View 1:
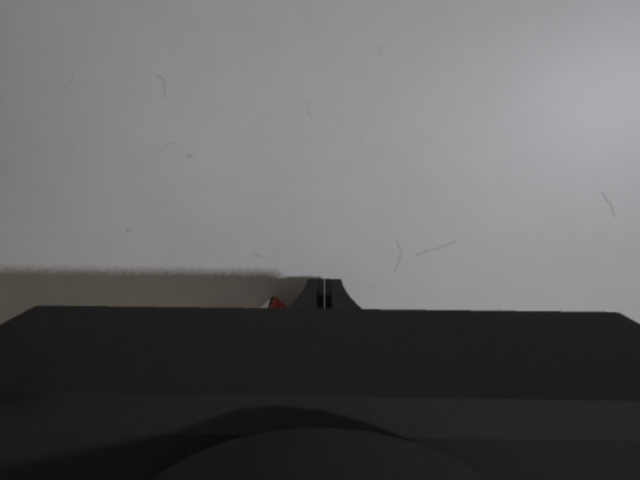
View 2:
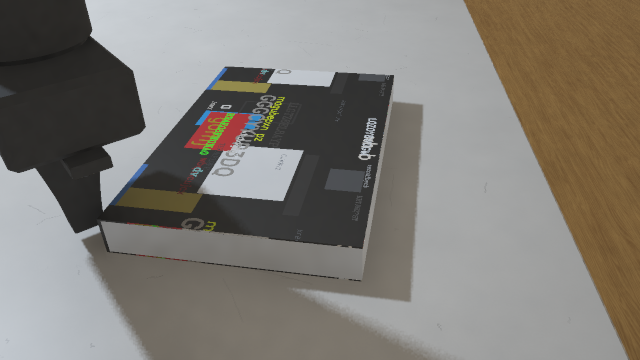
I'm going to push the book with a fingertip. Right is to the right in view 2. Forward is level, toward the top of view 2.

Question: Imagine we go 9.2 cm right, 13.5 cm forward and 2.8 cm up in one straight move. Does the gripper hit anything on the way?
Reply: Yes
